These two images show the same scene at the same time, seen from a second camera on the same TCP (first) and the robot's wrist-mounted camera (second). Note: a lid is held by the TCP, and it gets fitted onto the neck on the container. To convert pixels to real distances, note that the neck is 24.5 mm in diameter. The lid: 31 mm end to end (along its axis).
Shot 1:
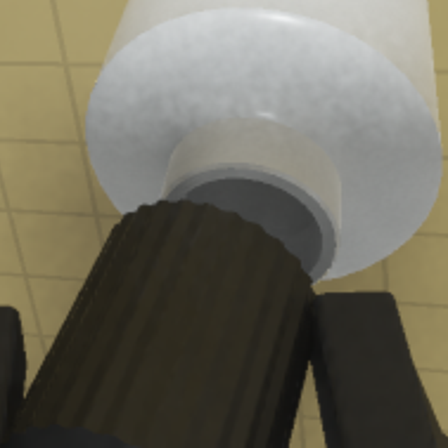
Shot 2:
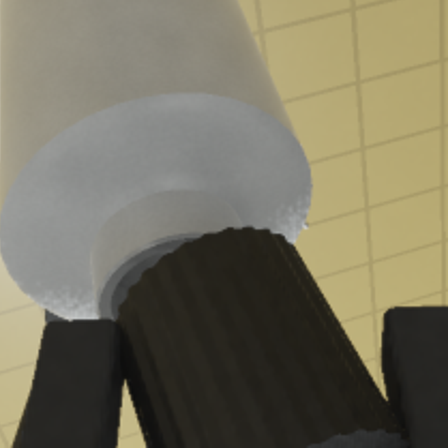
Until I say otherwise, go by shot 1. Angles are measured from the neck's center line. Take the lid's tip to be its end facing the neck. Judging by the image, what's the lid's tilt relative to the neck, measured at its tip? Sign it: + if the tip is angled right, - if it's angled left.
9°

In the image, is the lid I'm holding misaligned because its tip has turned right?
Yes

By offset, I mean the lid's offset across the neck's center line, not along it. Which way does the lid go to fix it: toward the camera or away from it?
Toward the camera, 4.1 mm.

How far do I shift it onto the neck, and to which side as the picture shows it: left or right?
3.6 mm to the right
